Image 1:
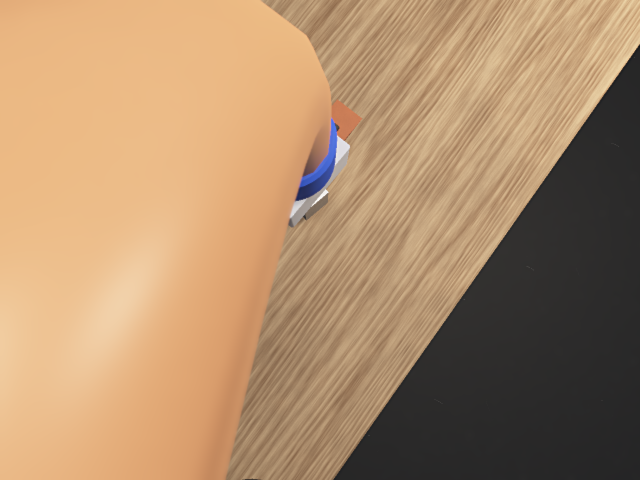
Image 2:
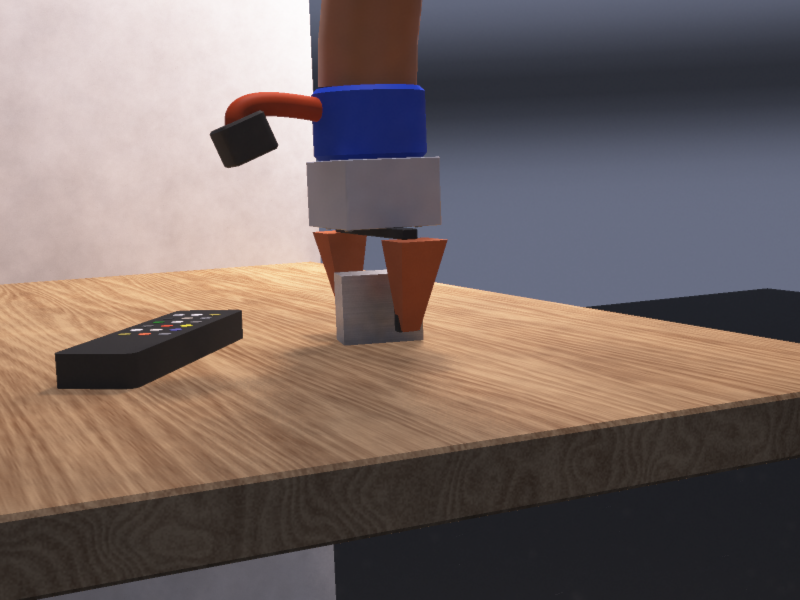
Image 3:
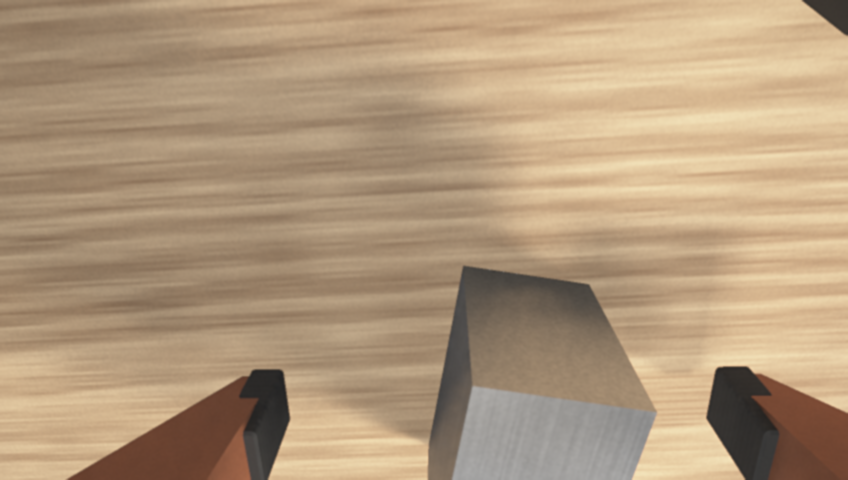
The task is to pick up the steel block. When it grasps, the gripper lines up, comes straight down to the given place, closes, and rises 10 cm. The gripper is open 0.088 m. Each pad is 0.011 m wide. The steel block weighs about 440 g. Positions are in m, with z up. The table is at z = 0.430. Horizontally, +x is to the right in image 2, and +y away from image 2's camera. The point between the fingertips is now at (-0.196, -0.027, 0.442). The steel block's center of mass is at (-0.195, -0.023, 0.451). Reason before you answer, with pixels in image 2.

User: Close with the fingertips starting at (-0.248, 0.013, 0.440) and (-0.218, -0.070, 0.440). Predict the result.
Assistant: Open fingertips: (298, 318) and (337, 335)
Their height above the table: 0.010 m
Way in: clear.
Between the pads: nothing. They close 0.006 m to the side of it.
Answer: The fingers miss it, and close on air.
